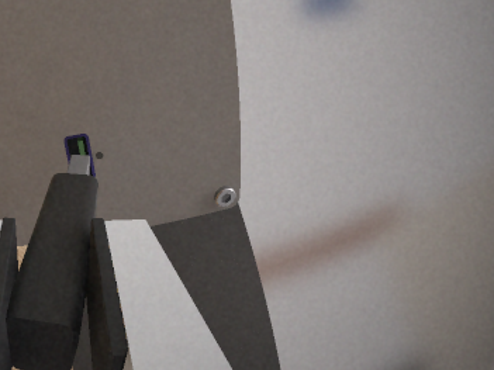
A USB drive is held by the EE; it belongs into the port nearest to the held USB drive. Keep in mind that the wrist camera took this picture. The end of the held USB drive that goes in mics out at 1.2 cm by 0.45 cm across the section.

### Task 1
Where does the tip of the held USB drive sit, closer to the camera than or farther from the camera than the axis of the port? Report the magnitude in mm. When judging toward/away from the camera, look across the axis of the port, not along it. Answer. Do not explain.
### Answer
0.1 mm closer
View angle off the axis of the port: 26°
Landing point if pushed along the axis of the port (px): [79, 158]
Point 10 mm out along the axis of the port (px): [81, 176]
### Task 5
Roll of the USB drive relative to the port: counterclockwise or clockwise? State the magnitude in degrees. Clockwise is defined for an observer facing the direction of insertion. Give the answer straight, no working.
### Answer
12° clockwise
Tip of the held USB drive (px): [80, 176]
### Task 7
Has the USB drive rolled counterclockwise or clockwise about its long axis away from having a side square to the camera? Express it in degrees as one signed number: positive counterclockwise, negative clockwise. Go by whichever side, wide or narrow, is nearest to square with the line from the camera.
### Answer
8
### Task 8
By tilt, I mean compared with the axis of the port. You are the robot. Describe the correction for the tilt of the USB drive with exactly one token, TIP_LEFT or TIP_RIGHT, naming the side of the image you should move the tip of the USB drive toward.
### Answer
TIP_LEFT
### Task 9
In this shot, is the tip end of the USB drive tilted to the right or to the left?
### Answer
It's tilted to the right.
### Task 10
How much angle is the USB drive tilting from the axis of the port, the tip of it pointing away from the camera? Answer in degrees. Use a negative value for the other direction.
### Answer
-1
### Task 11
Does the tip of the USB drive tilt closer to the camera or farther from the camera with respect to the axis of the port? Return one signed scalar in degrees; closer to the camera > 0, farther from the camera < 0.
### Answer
1
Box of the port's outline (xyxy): [66, 136, 93, 180]
